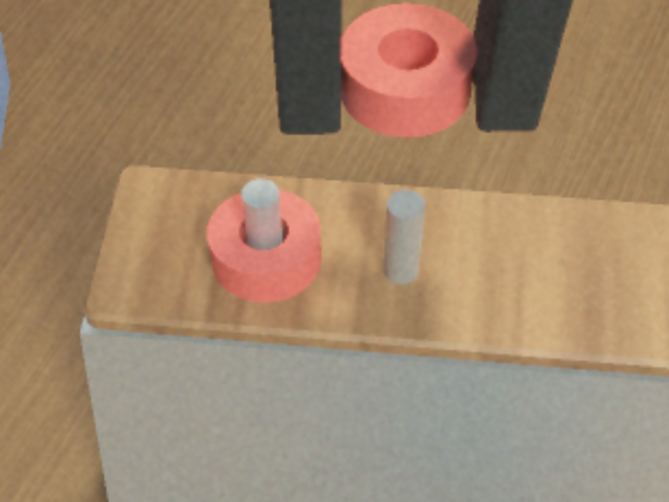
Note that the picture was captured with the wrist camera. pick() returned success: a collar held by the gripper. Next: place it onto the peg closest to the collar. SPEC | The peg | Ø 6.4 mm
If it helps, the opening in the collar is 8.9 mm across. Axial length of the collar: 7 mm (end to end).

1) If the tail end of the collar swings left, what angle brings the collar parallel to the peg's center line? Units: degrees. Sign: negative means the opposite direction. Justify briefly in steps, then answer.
Leading end at (405, 91)
10 mm back along its center line: (409, 33)
If it were straight, that would be at (409, 33)
The difference has a component of 0.0 px right
At about 6.91 px/mm, that's 0.0 / 6.91 = 0.0 mm
Its tail end leans asin(0.0 / 10) = 0° that way
=> 0

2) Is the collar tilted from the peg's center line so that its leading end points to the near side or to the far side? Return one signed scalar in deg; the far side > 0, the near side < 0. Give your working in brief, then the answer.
If it were straight, the collar would be seen about 50° from end-on
It's seen about 50° from end-on
Its tail end leans 50 - 50 = 0°
=> 0

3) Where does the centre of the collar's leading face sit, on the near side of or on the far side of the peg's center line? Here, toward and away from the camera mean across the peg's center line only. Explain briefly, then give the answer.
Leading end at (405, 91), peg at (406, 204)
Gap along the axis ≈ 18.9 mm
Pushed straight on, it lands at (398, 184)
Its miss has a component of 19.2 px to the far side
Scale that way ≈ 4.42 px/mm
Offset = 19.2 / 4.42 = 4.3 mm
=> Far side

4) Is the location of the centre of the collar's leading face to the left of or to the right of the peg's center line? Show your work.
Leading end at (405, 91), peg at (406, 204)
Gap along the axis ≈ 18.9 mm
Pushed straight on, it lands at (398, 184)
Its miss has a component of 8.8 px left
Scale that way ≈ 5.92 px/mm
Offset = 8.8 / 5.92 = 1.5 mm
=> Left

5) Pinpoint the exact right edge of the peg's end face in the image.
(425, 205)

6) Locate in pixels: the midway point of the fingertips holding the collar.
(406, 87)

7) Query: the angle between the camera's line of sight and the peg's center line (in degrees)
45

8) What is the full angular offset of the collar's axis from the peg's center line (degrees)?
0
